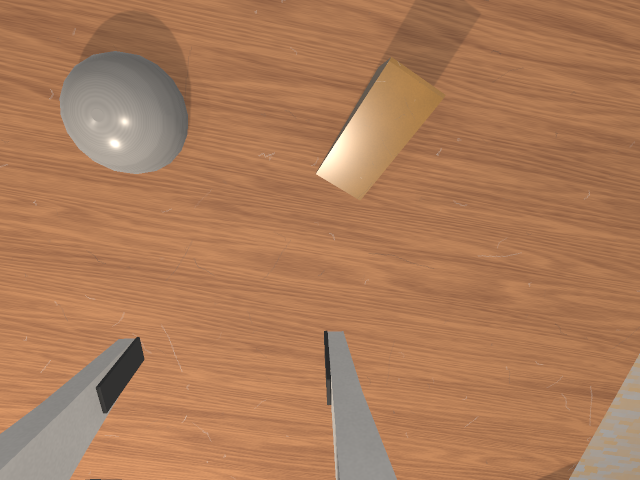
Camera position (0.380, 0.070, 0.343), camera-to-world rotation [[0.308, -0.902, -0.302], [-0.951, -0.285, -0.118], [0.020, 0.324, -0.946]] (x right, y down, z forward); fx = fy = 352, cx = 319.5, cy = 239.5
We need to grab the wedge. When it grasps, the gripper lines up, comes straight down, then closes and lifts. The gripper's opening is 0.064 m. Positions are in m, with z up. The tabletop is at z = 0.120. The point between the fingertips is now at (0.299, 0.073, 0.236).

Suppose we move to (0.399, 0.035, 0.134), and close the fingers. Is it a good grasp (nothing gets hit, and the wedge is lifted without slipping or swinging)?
Yes

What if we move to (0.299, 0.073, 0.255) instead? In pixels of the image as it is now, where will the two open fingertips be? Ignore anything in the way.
(114, 385) and (326, 378)

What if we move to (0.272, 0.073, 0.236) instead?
(131, 405) and (302, 399)

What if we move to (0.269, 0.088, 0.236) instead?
(89, 404) and (261, 398)

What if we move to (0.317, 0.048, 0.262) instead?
(204, 374) and (435, 366)
